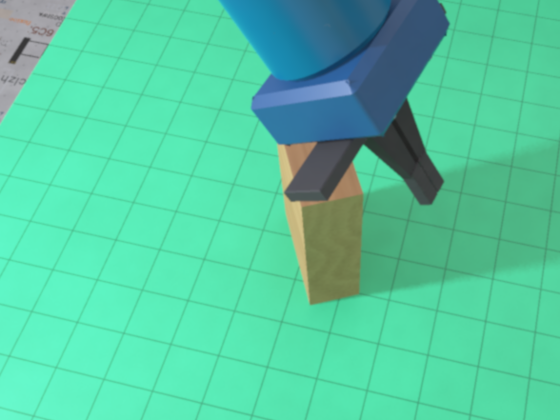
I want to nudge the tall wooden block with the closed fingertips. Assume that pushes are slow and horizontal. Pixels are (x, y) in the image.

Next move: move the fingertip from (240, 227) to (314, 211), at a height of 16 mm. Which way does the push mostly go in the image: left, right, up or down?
right

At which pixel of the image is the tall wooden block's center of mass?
(318, 205)

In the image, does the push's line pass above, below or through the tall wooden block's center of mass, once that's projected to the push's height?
Above it

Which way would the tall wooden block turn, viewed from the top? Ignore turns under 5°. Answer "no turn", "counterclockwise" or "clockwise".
clockwise
